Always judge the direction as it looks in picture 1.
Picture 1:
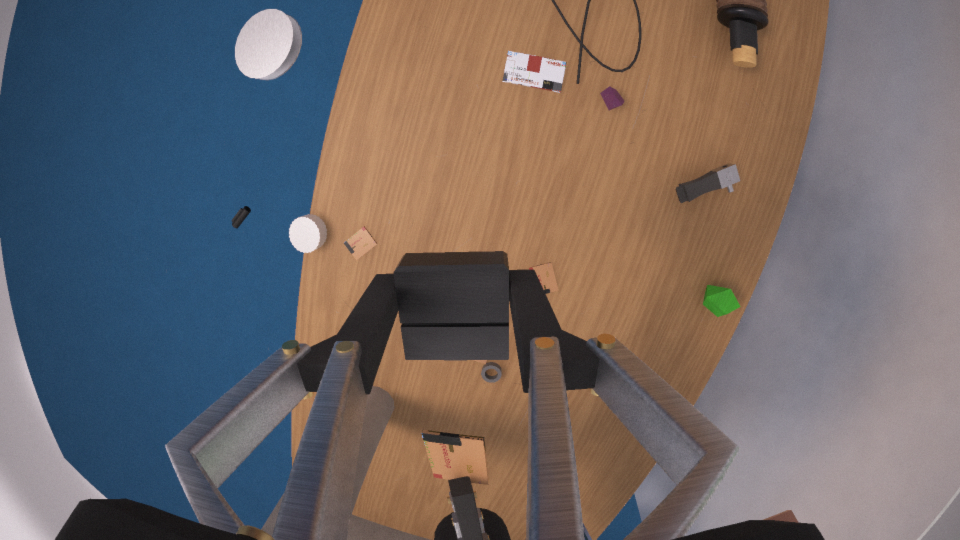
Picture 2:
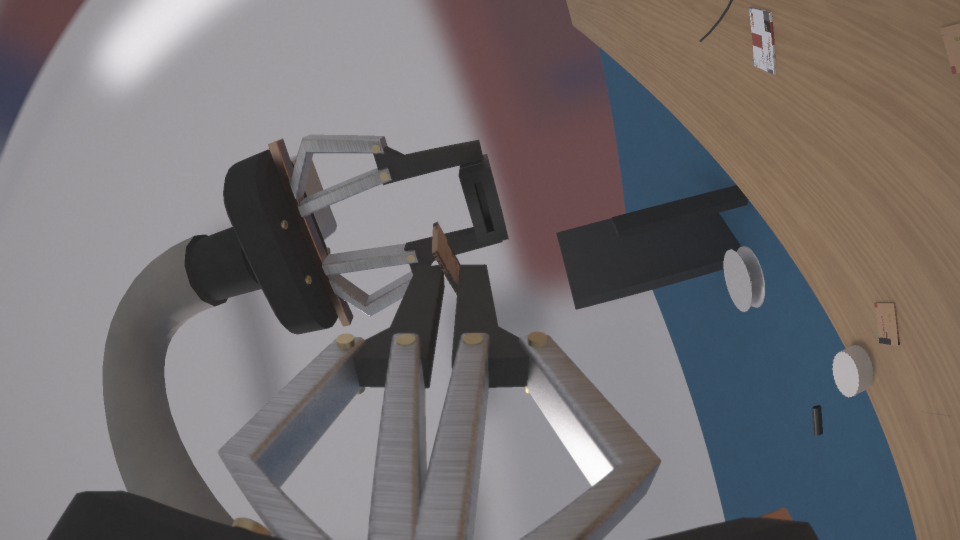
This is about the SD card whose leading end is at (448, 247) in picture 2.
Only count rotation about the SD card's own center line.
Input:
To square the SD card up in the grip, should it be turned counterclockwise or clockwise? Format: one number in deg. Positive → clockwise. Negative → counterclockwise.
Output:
-24
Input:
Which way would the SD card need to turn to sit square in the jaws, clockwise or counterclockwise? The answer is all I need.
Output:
Counterclockwise
